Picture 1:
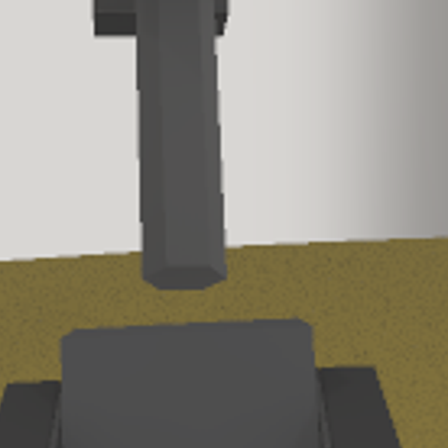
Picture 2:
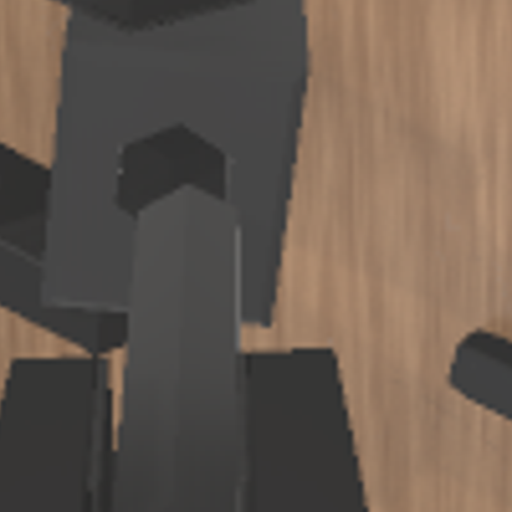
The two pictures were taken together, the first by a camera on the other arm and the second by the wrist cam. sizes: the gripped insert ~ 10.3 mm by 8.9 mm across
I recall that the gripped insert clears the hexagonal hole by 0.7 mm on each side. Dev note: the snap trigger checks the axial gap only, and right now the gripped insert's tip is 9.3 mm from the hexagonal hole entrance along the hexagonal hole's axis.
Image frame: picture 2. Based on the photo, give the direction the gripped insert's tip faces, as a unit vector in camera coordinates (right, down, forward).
[-0.02, -0.57, 0.82]

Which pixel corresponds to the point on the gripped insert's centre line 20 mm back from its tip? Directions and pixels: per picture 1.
(179, 130)

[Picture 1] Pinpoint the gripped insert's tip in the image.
(184, 278)

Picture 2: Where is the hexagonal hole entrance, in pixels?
(173, 181)

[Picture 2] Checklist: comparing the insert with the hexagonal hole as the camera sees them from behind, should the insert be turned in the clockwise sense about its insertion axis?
Yes

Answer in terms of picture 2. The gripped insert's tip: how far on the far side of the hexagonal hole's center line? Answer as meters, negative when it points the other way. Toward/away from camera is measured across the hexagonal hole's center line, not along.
+0.0010

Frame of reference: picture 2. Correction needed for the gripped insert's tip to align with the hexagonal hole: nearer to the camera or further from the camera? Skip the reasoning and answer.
Nearer

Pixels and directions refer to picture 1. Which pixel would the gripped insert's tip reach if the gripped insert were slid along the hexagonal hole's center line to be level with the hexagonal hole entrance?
(187, 352)

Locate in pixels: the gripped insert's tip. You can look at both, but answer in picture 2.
(189, 235)

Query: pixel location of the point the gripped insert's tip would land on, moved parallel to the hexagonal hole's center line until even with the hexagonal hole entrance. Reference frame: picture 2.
(191, 192)

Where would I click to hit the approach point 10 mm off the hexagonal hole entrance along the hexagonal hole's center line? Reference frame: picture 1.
(176, 269)

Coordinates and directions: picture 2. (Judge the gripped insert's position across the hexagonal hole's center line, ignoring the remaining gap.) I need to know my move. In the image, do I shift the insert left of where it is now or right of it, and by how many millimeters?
Left of it, 1.8 mm

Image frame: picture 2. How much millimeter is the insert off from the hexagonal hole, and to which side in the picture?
1.8 mm to the right

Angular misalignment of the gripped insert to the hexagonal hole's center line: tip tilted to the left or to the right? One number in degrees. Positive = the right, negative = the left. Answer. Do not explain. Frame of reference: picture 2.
0

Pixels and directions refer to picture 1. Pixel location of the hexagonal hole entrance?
(179, 348)

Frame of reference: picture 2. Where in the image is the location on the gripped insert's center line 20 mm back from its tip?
(185, 341)
